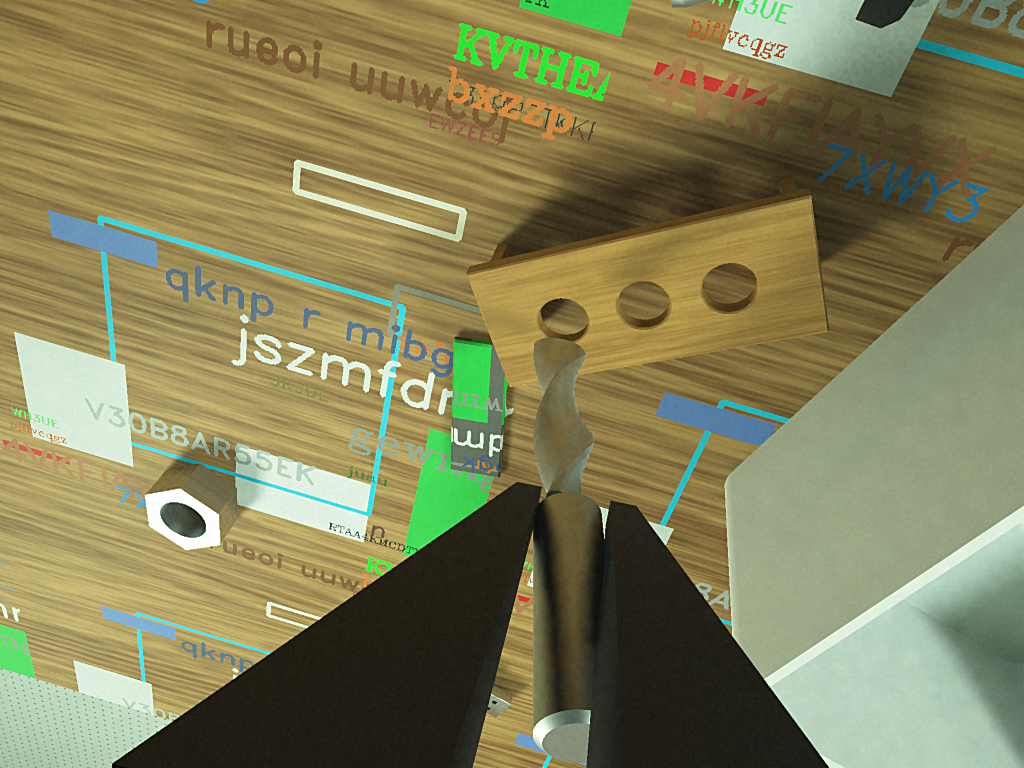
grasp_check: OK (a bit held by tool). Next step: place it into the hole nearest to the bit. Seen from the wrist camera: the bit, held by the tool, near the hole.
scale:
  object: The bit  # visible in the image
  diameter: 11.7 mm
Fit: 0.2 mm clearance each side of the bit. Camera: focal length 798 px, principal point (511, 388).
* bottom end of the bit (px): (559, 348)
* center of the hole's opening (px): (563, 321)
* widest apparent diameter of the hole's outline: 51 px
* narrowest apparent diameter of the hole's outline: 44 px
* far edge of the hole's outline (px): (557, 342)
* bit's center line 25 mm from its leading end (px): (562, 418)
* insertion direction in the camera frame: [0.18, -0.56, 0.81]
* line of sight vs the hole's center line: 30°
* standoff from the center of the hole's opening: 13.0 mm
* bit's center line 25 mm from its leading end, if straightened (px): (542, 414)
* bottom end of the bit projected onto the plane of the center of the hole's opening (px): (567, 319)
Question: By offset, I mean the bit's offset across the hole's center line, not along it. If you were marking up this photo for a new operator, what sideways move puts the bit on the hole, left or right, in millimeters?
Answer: Left, 0.8 mm
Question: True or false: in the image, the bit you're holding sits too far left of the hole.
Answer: False
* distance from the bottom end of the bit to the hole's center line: 1.1 mm
